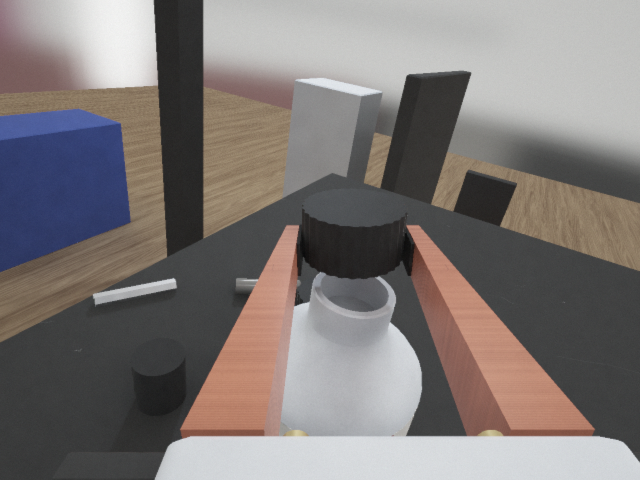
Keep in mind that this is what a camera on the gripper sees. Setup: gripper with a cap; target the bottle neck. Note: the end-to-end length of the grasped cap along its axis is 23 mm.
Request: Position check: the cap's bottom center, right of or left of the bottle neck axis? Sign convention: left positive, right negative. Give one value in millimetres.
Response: 4.8
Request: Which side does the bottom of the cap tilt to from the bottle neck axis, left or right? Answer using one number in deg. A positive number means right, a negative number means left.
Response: 8.1
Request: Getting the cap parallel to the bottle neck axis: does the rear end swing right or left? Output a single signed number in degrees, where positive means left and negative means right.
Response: -8.1
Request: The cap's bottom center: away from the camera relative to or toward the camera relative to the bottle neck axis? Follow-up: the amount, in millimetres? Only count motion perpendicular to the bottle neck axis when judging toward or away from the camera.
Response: 3.3 mm away
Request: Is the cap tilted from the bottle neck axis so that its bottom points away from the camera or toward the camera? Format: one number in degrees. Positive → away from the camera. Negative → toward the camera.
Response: -1.2
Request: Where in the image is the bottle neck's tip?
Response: x=354, y=289
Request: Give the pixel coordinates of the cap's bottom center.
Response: x=351, y=252
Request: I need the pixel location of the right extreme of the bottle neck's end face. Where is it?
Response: x=394, y=298
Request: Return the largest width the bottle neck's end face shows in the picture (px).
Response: 82
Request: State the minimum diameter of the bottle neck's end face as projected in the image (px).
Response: 47
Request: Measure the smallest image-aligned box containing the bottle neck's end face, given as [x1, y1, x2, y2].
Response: [314, 266, 394, 316]
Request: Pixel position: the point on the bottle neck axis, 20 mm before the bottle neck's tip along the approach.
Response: x=363, y=252
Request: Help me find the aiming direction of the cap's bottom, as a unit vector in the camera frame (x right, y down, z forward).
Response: [-0.02, 0.90, 0.44]
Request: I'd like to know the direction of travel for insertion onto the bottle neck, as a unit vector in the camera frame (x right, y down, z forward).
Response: [-0.15, 0.87, 0.48]
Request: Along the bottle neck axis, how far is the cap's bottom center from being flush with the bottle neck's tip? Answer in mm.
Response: 16.6 mm
